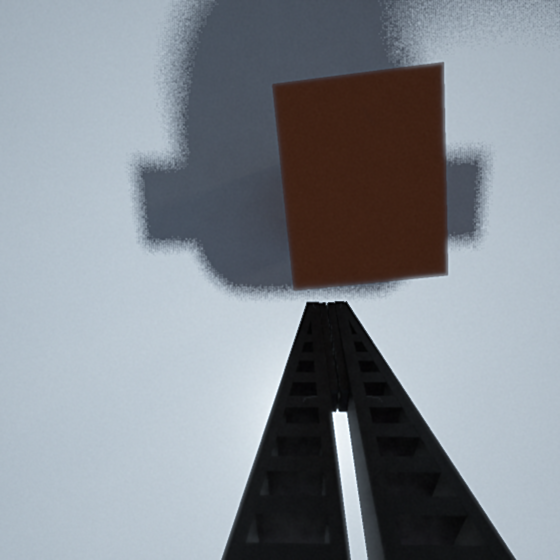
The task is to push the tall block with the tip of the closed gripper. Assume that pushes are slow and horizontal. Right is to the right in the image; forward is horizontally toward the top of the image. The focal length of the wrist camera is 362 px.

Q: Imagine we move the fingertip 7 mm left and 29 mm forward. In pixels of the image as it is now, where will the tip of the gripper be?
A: (305, 213)

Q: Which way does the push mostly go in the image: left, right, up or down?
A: up

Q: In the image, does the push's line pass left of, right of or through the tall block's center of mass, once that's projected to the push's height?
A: Left of it

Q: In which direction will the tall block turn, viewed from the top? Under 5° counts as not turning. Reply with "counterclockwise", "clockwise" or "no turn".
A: clockwise

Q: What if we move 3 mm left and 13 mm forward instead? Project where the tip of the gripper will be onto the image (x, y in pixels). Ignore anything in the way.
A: (315, 267)

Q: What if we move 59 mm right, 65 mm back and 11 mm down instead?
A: (483, 476)

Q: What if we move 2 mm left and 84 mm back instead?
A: (315, 543)
